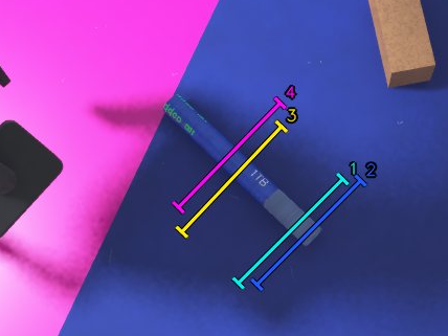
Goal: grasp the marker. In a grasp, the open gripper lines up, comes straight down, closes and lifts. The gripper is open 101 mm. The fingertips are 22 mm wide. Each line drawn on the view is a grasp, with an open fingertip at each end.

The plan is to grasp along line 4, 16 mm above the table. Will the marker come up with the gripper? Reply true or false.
false
